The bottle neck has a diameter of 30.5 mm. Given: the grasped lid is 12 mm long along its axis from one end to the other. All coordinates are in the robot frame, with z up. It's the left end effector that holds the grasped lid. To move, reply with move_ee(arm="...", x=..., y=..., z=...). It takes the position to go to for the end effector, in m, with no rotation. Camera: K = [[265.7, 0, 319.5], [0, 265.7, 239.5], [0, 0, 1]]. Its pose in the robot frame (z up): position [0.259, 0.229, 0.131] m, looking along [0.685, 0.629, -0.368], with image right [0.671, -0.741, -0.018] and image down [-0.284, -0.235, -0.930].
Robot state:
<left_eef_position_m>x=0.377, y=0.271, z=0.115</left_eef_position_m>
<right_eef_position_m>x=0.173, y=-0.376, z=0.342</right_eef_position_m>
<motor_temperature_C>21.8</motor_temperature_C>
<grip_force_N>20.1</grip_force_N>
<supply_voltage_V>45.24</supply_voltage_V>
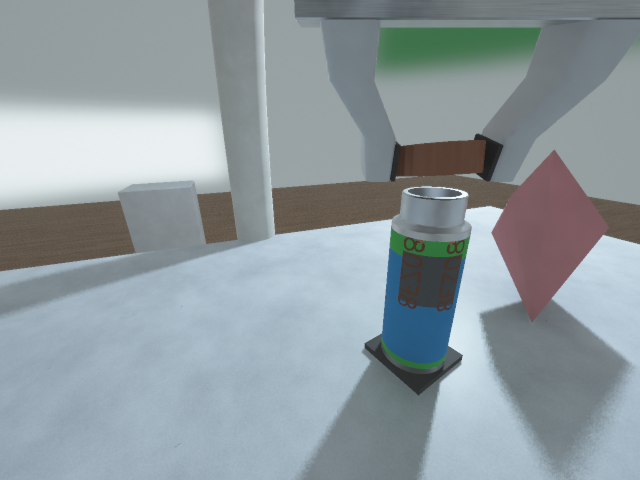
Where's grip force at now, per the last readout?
20.1 N
